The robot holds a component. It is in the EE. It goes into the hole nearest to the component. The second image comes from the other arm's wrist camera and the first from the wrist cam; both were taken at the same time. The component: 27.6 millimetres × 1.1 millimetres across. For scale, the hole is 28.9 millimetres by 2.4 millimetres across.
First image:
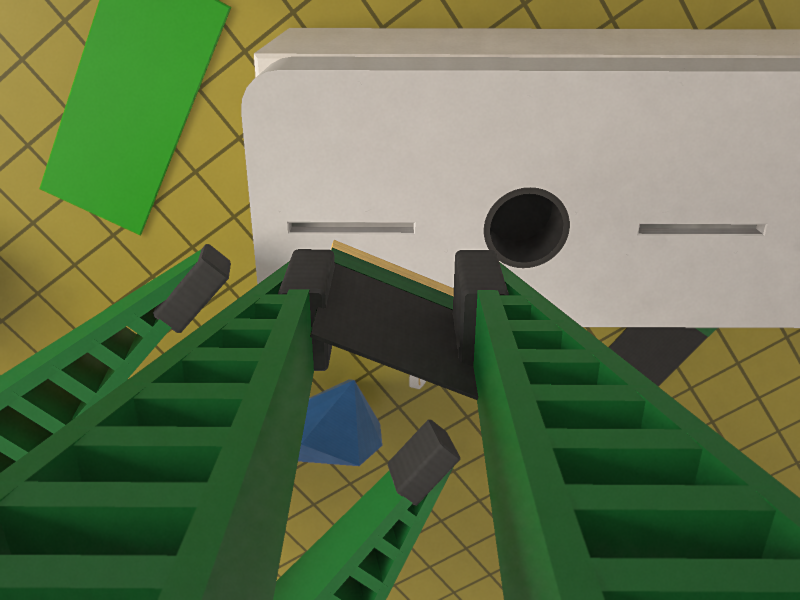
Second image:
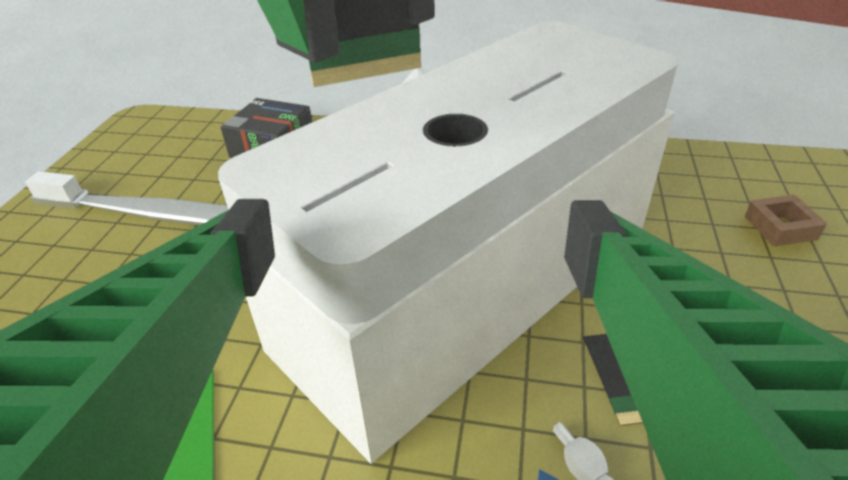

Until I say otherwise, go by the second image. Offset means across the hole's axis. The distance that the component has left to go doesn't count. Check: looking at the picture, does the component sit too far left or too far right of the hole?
Too far right
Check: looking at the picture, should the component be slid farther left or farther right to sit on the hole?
Farther left
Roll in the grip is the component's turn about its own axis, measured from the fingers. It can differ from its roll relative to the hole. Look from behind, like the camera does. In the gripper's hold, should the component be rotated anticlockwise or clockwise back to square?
It should be rotated anticlockwise by 23.6 degrees.
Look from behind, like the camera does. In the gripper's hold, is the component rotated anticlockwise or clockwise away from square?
It's rotated clockwise by 23.6 degrees.
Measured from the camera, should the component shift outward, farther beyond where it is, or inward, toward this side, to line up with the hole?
Inward
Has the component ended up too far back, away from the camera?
Yes
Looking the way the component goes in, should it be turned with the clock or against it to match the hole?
Against it
